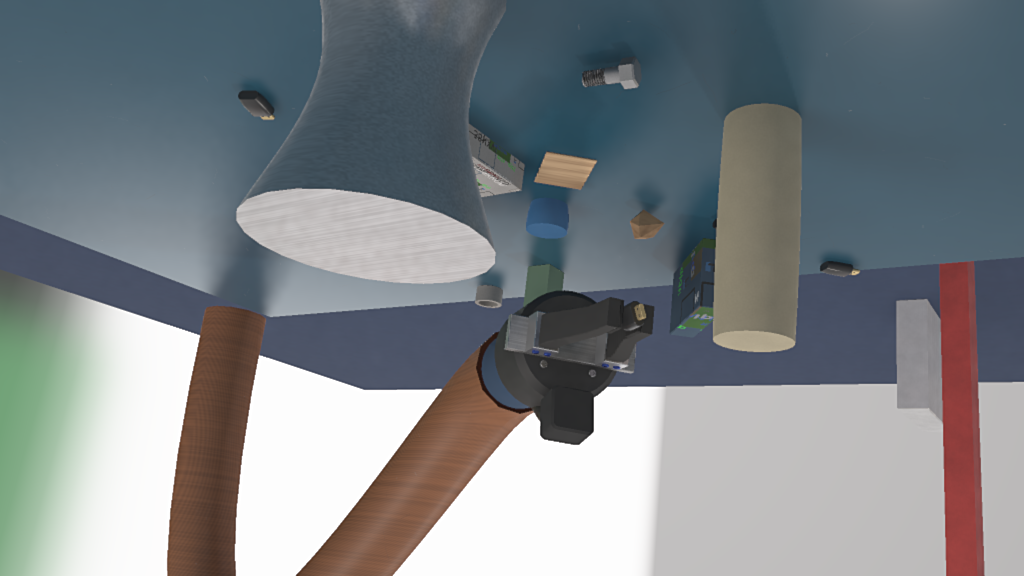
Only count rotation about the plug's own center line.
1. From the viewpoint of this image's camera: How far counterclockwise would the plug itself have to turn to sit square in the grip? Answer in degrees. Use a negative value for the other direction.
-21.3
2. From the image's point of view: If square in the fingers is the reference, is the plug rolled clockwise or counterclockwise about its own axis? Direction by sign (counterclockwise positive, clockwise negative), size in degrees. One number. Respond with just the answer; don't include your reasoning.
+21.3
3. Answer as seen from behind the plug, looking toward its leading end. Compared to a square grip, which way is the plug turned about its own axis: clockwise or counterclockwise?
Clockwise
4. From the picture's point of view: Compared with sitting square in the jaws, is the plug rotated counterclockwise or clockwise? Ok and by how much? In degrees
Counterclockwise, 21.3°
